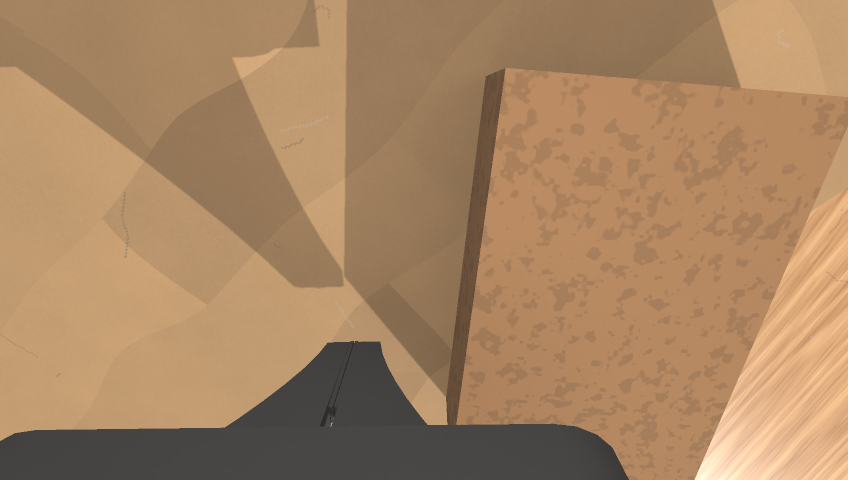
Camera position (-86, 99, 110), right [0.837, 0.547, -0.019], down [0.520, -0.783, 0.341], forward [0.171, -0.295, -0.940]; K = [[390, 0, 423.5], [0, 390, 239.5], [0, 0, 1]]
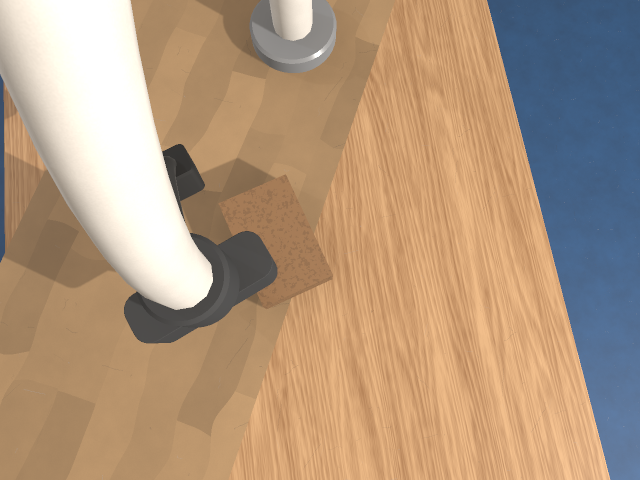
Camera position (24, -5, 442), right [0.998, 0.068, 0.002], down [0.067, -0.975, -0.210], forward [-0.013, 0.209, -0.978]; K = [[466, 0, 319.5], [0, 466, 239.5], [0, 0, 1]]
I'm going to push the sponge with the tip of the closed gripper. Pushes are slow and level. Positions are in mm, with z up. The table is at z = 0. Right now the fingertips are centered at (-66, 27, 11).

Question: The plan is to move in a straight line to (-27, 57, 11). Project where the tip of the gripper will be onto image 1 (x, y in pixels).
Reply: (520, 339)

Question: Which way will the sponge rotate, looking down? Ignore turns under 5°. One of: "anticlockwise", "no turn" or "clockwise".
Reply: anticlockwise
